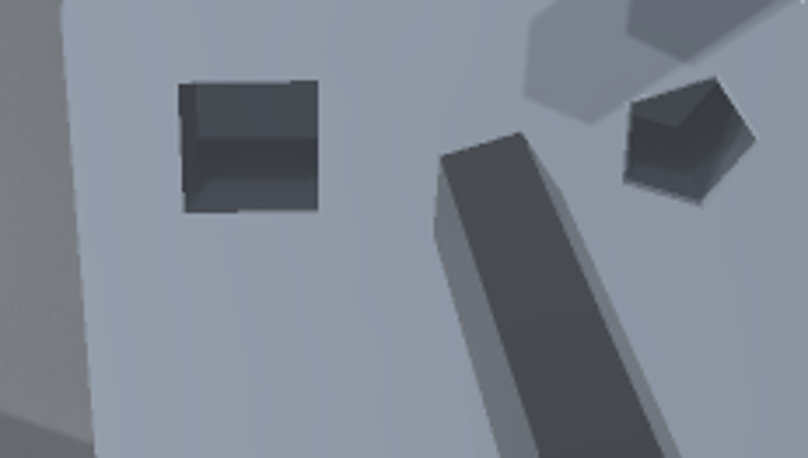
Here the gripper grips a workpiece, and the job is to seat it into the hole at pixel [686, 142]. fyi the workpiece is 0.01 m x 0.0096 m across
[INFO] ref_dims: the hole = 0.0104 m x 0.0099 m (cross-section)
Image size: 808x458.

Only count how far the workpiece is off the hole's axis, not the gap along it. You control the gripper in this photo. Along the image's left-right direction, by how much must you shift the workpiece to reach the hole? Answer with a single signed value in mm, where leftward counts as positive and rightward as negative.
-15.0 mm
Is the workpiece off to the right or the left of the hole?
It's off to the left.
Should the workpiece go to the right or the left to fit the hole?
It should go to the right.
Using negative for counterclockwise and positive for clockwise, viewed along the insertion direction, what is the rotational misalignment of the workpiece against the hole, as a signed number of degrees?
+3°
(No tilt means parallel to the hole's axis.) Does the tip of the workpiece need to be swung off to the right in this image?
Yes.
